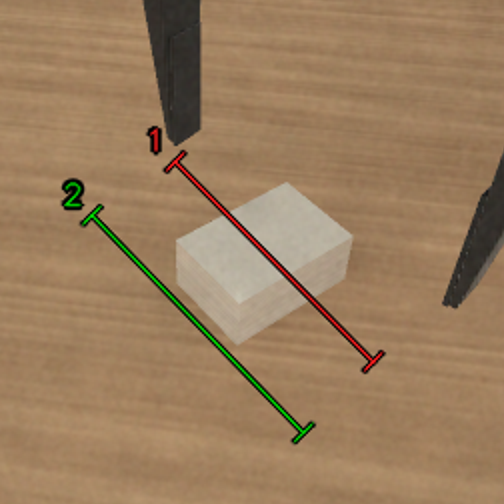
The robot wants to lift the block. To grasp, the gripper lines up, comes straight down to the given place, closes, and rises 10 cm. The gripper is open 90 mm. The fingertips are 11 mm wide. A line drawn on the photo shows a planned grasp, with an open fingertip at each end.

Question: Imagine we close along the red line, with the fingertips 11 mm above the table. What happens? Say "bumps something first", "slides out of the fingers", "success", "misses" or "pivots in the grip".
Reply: success
